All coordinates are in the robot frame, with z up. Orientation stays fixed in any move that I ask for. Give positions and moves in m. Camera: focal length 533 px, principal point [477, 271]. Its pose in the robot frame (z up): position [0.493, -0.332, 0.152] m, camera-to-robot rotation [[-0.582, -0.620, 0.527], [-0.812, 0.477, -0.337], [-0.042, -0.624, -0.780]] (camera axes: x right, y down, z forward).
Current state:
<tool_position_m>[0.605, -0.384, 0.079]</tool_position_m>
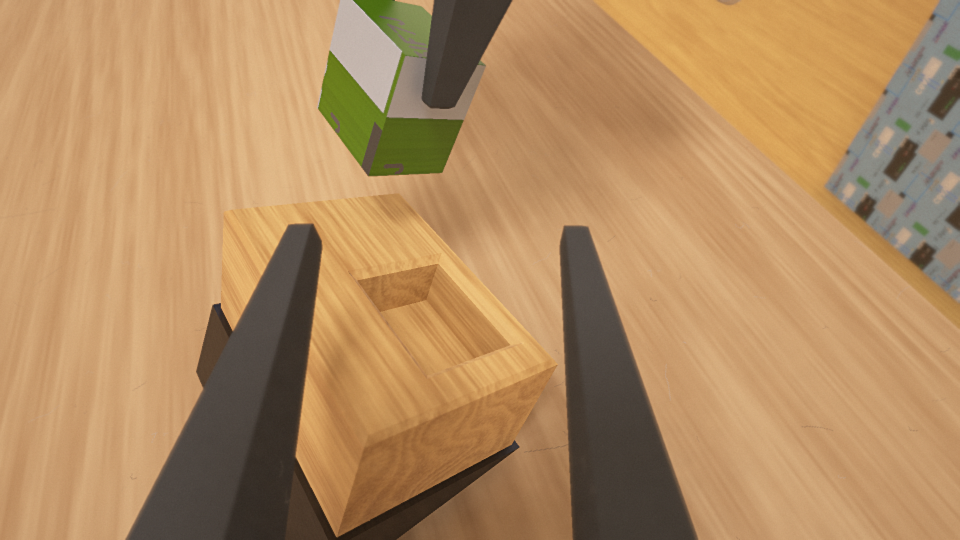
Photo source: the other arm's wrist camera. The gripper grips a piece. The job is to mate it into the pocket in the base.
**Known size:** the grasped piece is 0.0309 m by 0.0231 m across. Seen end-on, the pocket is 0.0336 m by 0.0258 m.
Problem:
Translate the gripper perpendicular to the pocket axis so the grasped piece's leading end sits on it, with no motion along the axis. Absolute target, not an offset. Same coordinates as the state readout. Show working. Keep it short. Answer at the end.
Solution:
Now at [0.605, -0.384, 0.079]
Move by [-0.043, 0.003, 0.001]
x: 0.605 - 0.043 = 0.562
y: -0.384 + 0.003 = -0.381
z: 0.079 + 0.001 = 0.080
Final answer: [0.562, -0.381, 0.080]
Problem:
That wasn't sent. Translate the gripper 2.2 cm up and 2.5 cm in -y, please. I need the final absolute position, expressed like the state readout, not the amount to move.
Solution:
[0.605, -0.409, 0.101]
